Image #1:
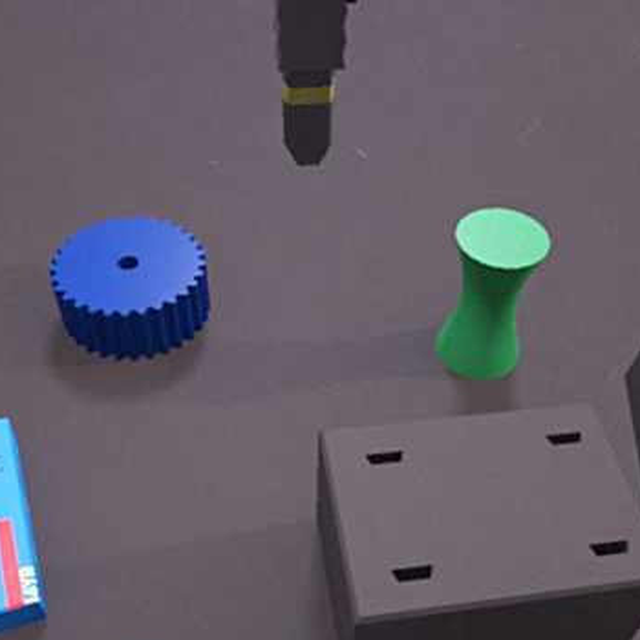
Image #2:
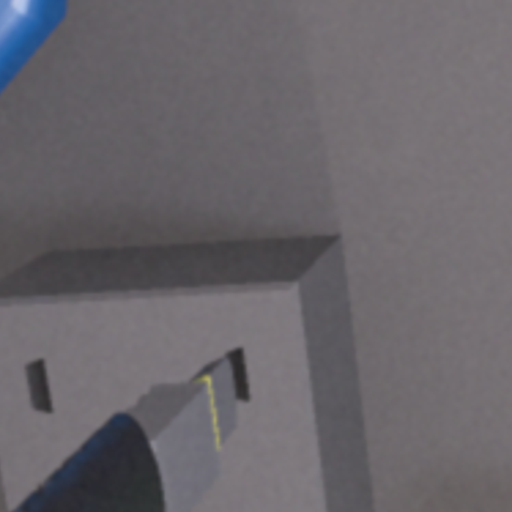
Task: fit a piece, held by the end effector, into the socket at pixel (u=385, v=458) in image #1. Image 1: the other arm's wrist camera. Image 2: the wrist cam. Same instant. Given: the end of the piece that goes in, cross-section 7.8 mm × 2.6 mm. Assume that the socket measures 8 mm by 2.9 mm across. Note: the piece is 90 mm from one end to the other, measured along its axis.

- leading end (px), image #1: (308, 163)
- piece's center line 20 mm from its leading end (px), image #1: (309, 39)
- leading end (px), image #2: (227, 384)
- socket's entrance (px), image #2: (236, 375)
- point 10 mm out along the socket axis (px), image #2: (219, 394)
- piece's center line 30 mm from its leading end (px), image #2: (149, 472)
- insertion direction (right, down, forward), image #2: [-0.01, -0.30, 0.95]
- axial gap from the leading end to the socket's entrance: 60.9 mm
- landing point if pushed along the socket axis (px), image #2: (333, 266)
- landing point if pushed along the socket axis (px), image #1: (306, 410)

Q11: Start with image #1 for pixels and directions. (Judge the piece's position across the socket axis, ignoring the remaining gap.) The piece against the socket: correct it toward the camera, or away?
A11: toward the camera

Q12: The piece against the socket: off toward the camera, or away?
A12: away

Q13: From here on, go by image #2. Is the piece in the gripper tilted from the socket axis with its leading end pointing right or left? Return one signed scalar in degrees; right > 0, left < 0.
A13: 0

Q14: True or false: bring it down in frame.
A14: True

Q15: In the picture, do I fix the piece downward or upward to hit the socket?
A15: Fix it downward in the picture.
